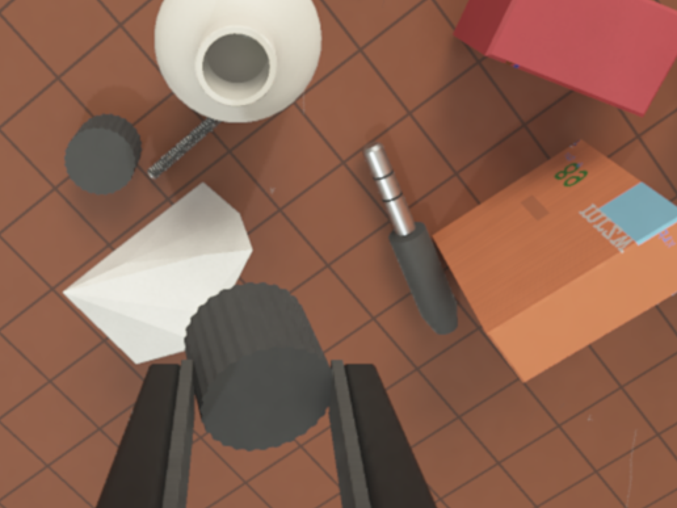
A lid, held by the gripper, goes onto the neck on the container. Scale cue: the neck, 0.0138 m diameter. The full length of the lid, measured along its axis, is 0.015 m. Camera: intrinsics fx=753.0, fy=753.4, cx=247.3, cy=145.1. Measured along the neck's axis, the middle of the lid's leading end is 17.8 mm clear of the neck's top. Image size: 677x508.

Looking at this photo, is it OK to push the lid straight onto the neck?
Not yet. Swing the lid's rear end 13.7 degrees to the left and 9.5 degrees toward the viewer, pivoting on its leading end. Move the lid 2.6 mm to the left and 39.2 mm toward the viewer. Then slide it straight on.
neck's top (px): [236, 67]
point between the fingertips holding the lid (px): [261, 385]
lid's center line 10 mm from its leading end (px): [260, 377]
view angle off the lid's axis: 43.3 degrees
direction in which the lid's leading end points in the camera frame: [-0.23, -0.45, 0.86]
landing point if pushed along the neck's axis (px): [245, 279]
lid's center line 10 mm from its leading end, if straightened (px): [245, 369]
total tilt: 16.6 degrees
